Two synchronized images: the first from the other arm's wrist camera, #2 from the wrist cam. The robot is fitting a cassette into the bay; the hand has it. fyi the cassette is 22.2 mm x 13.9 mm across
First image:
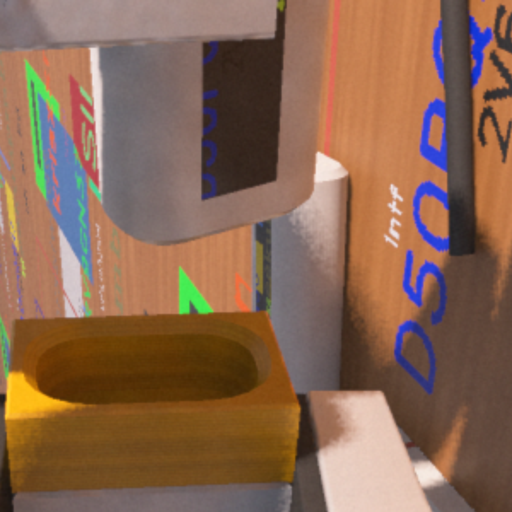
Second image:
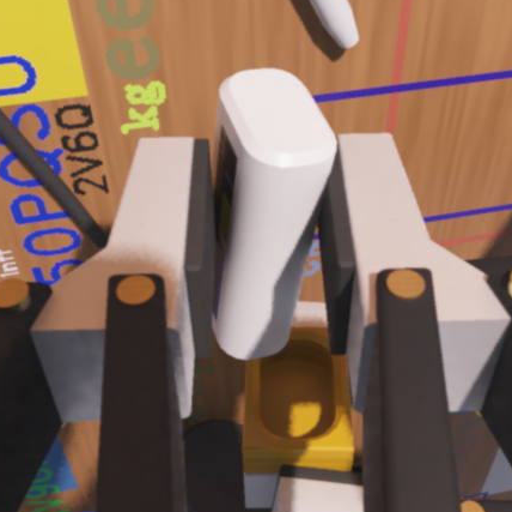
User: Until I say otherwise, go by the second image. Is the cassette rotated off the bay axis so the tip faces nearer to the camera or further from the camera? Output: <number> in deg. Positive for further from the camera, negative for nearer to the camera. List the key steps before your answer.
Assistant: If it were straight, the cassette would be seen about 40° from end-on
It's seen about 37° from end-on
Its rear end leans 40 - 37 = 3° nearer to the camera, so its tip points further from the camera
=> 3
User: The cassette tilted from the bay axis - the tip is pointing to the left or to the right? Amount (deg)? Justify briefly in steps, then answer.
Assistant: Tip at [242, 313]
30 mm back along its center line: [261, 203]
If it were straight, that would be at [237, 197]
The difference has a component of 24.1 px to the right
At about 6.04 px/mm, that's 24.1 / 6.04 = 4.0 mm
Its rear end leans asin(4.0 / 30) = 8° that way, so its tip points to the left
=> left, 8 deg
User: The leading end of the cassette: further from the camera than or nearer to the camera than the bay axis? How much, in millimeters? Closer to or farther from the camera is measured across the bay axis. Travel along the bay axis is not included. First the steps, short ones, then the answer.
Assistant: The second image: tip at [242, 313], bay at [296, 382]
The first image: tip at [207, 204], bay at [146, 358]
Let g be the gap along the axis, d the offset away from the second image's camera, and s the offset to the right in the second image
s ≈ -10.4 mm
In the second image it looks 12.5 mm out along the axis: 0.57 g + 0.82 d + 0.05 s = 12.5
In the first image it looks 16.1 mm out along the axis: 0.87 g + 0.04 d - 0.49 s = 16.1
Solving: g = 12.3 mm, d = 7.3 mm
=> further, 7.3 mm
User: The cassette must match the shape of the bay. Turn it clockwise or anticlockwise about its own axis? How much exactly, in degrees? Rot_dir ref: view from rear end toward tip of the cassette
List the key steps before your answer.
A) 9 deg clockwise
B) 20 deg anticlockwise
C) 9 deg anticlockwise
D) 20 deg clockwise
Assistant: Across its tip, its midline runs from [214, 319] to [270, 308]
Matched to the bay, that would run from [213, 311] to [271, 316]
So it's rolled about 20° anticlockwise
=> D
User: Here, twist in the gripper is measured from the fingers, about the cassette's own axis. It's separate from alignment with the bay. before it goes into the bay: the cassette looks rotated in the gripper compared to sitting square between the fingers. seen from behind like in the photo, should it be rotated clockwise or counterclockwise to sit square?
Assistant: clockwise
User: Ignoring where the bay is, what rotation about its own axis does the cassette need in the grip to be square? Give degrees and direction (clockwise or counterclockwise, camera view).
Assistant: 18° clockwise
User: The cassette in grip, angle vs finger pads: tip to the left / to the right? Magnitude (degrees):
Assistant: left, 8 deg
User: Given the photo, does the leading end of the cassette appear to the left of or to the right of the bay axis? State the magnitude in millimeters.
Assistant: left, 10.4 mm
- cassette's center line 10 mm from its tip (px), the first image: [208, 113]
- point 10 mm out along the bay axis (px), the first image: [146, 269]
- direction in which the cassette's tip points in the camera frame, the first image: [0.04, 0.70, 0.71]
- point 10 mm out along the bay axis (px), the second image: [298, 351]
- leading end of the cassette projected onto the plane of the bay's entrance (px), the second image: [244, 352]
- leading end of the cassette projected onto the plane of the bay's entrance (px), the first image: [203, 309]
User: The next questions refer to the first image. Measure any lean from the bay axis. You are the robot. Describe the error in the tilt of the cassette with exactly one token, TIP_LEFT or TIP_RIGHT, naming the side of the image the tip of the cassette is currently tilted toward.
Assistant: TIP_RIGHT
